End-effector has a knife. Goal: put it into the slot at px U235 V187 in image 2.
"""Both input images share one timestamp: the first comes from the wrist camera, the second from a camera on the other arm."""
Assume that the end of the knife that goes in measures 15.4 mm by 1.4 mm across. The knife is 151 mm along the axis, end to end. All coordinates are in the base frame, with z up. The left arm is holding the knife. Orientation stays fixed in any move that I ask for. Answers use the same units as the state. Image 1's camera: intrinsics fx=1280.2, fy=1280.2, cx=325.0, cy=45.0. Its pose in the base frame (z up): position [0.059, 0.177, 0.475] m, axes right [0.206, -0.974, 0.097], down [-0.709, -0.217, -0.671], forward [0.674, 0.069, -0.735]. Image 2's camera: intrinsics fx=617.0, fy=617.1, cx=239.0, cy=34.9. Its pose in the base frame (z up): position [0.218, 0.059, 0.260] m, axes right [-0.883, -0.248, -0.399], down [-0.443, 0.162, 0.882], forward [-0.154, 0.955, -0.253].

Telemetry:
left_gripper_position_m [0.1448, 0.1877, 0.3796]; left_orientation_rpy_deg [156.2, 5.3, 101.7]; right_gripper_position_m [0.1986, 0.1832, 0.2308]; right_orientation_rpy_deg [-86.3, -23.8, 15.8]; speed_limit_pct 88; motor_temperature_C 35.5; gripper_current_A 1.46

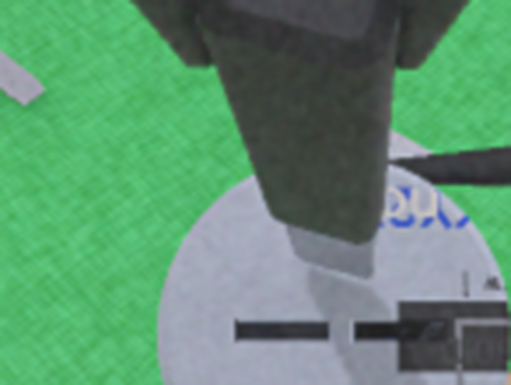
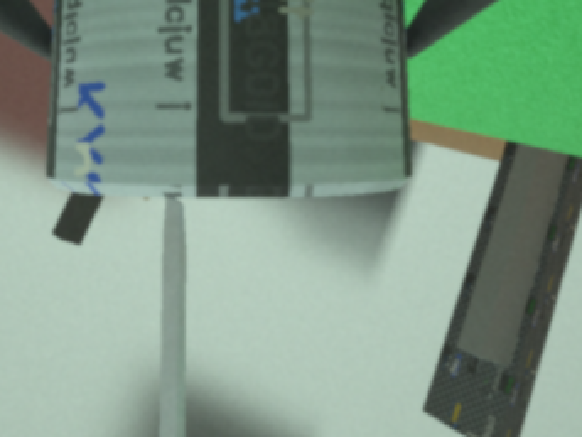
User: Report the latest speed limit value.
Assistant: 88%
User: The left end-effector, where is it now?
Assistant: [0.1448, 0.1877, 0.3796]
